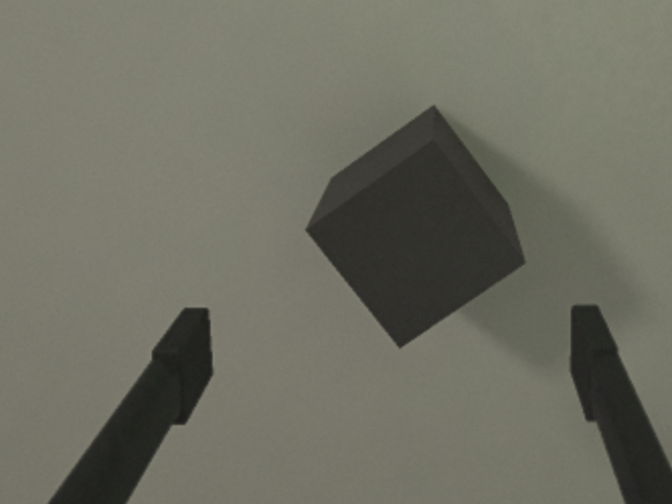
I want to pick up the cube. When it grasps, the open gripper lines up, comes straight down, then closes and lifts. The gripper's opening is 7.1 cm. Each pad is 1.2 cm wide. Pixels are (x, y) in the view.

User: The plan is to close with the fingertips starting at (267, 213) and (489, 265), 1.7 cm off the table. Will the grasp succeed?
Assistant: No.
